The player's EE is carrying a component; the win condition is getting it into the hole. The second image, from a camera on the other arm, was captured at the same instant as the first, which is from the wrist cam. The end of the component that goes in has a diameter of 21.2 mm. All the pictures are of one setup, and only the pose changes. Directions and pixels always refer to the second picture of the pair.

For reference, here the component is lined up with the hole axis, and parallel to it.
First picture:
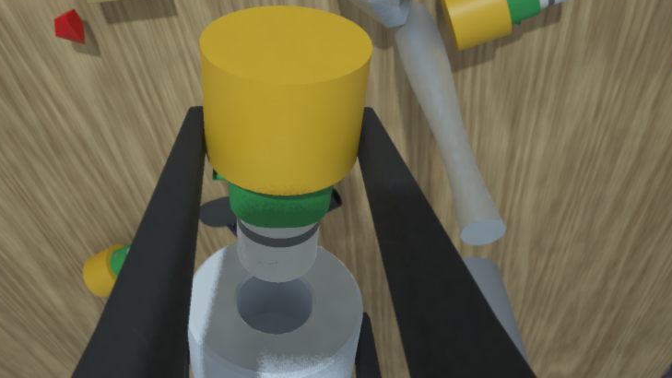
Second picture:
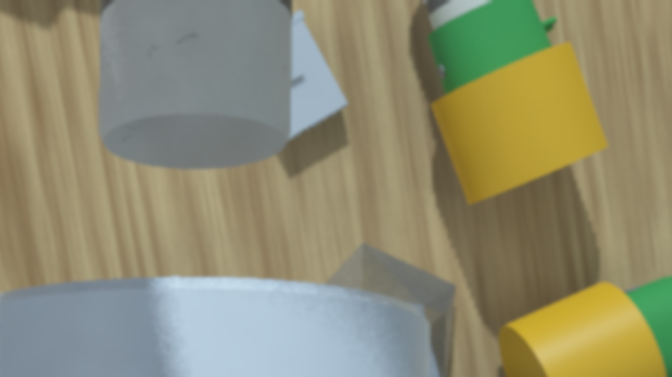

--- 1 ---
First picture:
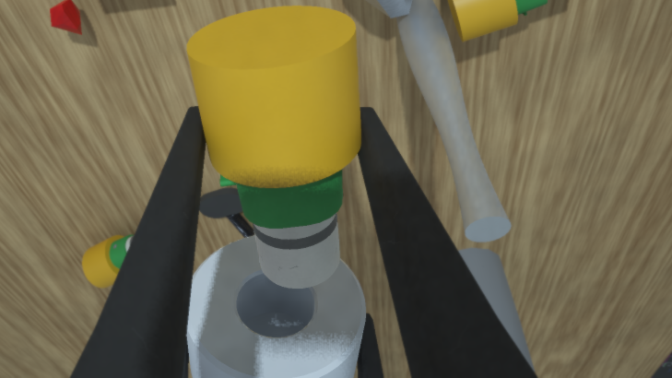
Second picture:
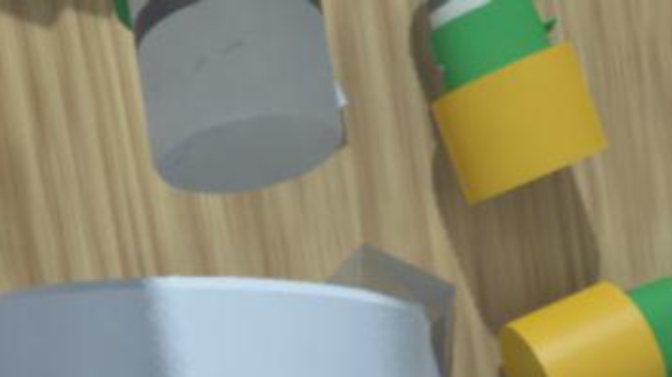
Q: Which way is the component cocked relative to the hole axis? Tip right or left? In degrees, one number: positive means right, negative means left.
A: 8.9

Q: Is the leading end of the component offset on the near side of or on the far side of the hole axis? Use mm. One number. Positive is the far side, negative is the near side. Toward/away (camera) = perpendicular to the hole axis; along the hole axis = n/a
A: 0

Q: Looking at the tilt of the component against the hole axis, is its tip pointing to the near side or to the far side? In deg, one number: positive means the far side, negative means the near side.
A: -6.4

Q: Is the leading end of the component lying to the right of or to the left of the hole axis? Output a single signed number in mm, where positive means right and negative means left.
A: 6
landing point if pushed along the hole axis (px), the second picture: (246, 318)
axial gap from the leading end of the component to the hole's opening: 18 mm

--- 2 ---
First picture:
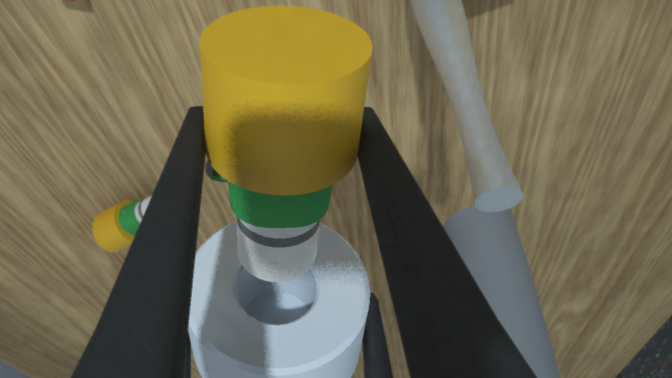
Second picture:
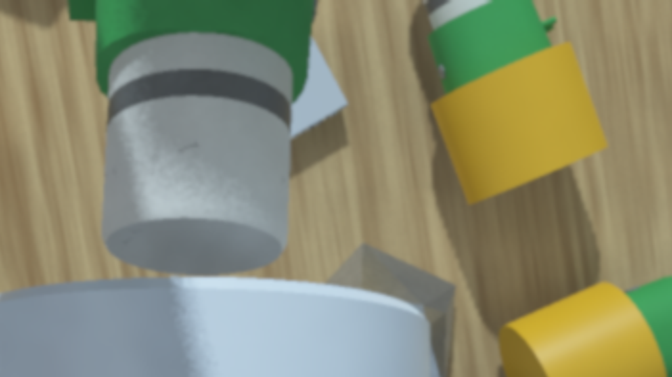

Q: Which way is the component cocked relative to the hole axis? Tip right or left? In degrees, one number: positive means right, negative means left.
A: -1.7

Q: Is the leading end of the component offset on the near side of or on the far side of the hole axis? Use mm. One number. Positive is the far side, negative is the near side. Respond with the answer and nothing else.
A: 5

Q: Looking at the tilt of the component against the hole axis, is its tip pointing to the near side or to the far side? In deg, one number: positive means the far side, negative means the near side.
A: -6.3

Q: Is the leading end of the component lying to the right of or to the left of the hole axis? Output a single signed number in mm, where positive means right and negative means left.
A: 0
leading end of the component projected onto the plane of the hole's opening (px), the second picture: (192, 324)
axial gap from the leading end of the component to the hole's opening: 9 mm
